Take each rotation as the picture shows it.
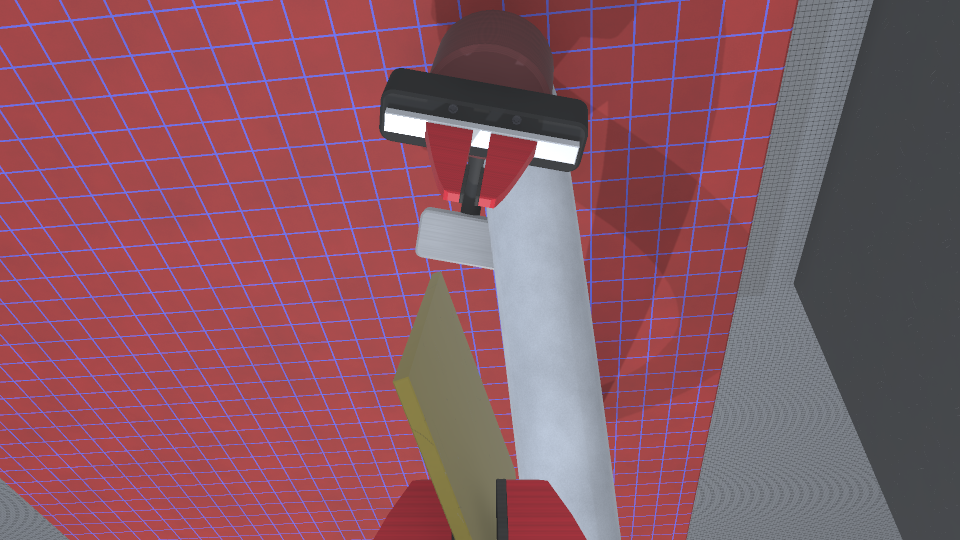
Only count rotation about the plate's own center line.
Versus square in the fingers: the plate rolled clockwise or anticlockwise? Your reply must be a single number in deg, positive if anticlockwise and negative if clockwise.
20
